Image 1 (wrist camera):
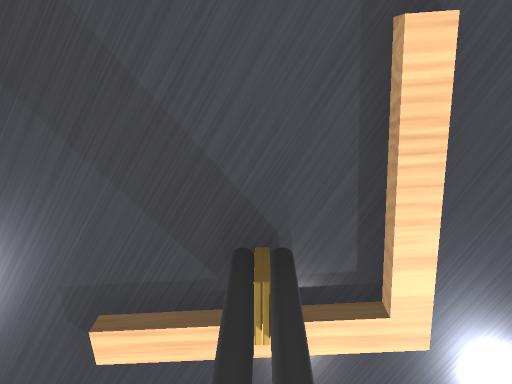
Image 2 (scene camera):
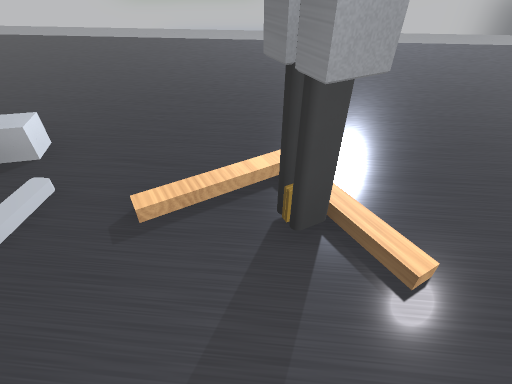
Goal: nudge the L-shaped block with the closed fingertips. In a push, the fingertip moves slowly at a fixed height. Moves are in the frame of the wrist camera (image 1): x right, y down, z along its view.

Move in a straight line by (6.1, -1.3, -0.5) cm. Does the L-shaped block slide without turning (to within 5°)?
Yes
